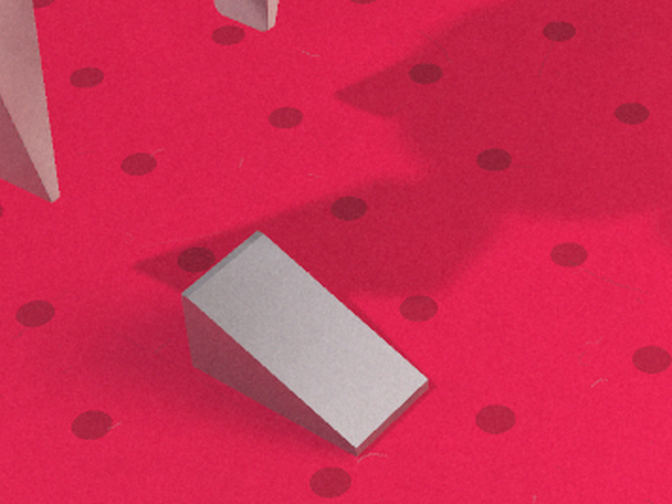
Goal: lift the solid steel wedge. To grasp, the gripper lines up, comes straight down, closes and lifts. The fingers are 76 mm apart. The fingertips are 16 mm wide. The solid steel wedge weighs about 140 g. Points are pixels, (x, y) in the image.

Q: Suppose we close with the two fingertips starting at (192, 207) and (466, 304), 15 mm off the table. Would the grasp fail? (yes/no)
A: yes
